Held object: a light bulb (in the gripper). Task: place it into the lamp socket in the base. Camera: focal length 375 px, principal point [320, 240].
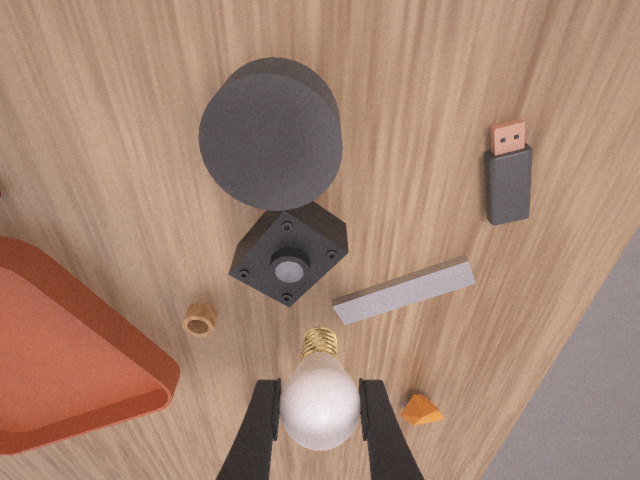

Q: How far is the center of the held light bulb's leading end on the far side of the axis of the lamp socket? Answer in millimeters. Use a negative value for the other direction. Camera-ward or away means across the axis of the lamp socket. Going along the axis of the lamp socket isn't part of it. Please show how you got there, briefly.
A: Leading end at [319, 338], lamp socket at [289, 272]
Gap along the axis ≈ 42.8 mm
Pushed straight in, it lands at [320, 259]
Its miss has a component of 14.5 px toward the camera
Scale that way ≈ 1.73 px/mm
Offset = 14.5 / 1.73 = 8.4 mm
Answer: -8.4
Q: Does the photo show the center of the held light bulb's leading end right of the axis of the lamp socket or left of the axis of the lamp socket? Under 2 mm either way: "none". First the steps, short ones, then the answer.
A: Leading end at [319, 338], lamp socket at [289, 272]
Gap along the axis ≈ 42.8 mm
Pushed straight in, it lands at [320, 259]
Its miss has a component of 30.3 px right
Scale that way ≈ 2.27 px/mm
Offset = 30.3 / 2.27 = 13.3 mm
Answer: Right
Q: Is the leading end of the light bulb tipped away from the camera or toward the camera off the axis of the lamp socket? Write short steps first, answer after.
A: Leading end at [319, 338]
30 mm back along its center line: [319, 416]
If it were straight, that would be at [319, 425]
The difference has a component of 7.5 px toward the camera
At about 1.88 px/mm, that's 7.5 / 1.88 = 4.0 mm
Its back end leans asin(4.0 / 30) = 8° that way, so its leading end points away from the camera
Answer: Away
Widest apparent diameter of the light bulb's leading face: 33 px
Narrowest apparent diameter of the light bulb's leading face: 25 px
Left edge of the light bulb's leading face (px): [303, 337]
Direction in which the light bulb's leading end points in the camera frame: [0.00, -0.48, 0.88]
